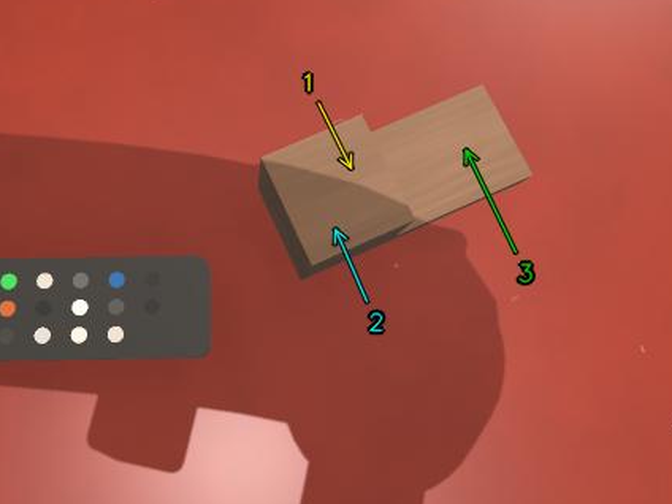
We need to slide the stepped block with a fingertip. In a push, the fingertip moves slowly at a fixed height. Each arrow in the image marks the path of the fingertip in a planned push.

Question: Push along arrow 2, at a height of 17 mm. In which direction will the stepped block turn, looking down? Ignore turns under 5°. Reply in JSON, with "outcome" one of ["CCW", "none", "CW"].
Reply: {"outcome": "CW"}
